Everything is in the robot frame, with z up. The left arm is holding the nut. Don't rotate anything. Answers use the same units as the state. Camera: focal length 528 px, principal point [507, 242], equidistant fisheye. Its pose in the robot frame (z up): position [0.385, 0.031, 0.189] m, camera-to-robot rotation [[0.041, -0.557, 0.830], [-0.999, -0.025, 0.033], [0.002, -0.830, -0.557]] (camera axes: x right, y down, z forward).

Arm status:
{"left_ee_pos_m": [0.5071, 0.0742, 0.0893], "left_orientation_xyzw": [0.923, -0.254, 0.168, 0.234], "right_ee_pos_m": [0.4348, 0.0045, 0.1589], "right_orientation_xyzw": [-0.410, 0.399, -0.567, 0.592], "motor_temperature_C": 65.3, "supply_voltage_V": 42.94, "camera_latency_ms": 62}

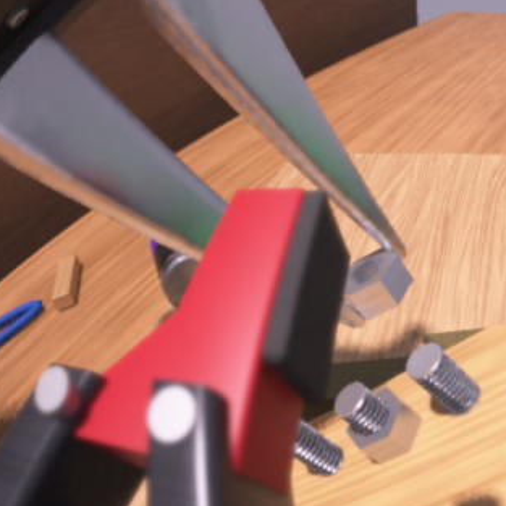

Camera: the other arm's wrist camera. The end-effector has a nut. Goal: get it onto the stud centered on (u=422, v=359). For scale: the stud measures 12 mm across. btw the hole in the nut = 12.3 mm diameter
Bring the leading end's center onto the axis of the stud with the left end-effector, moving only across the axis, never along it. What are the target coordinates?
[0.4810, 0.0604, 0.0933]
